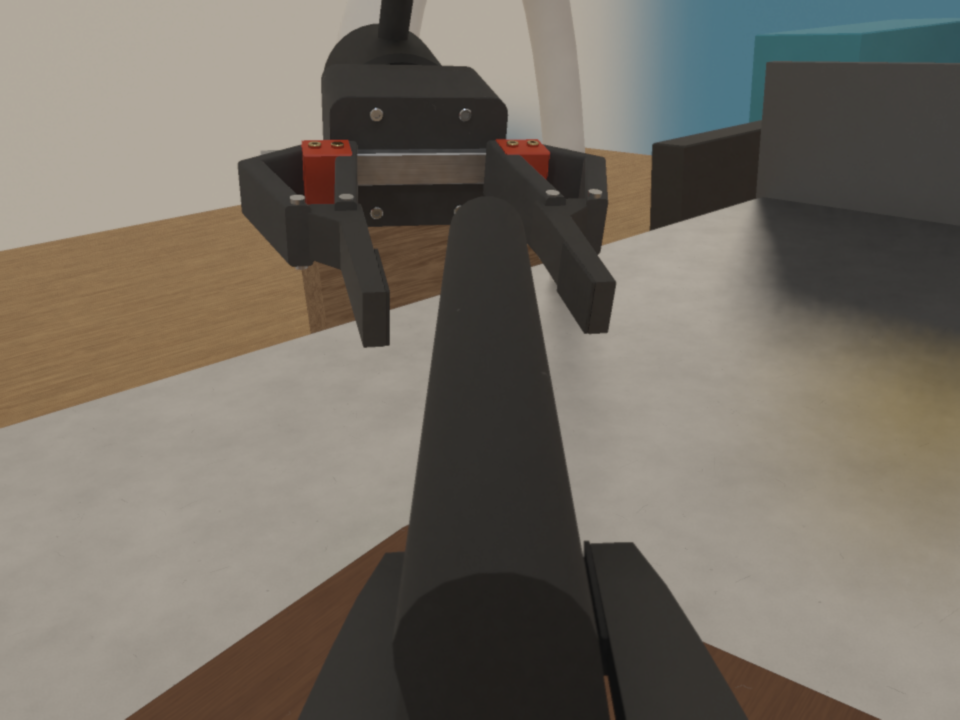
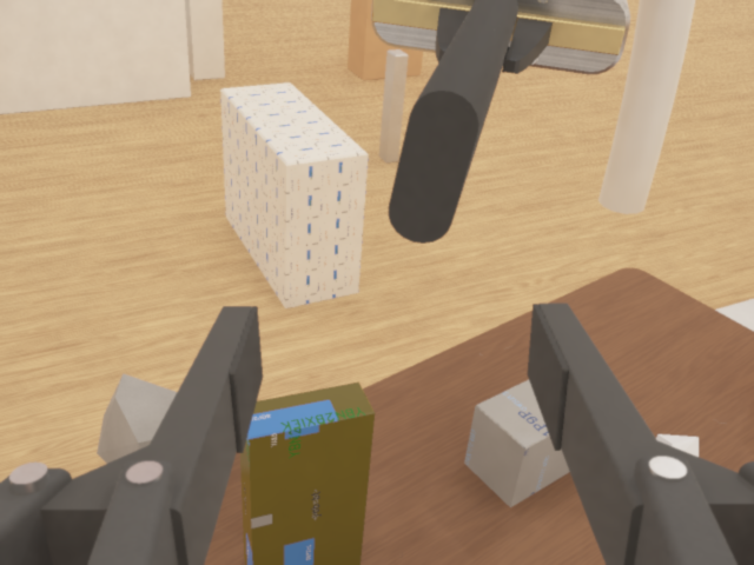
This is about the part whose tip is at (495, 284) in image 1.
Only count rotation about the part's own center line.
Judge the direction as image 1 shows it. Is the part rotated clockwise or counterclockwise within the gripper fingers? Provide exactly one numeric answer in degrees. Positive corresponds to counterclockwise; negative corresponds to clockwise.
6.9
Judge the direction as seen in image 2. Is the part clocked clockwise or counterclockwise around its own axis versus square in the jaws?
clockwise
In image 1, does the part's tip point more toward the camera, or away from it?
away
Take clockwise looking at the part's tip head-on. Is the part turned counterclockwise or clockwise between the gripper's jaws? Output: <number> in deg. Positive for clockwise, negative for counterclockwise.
6.9
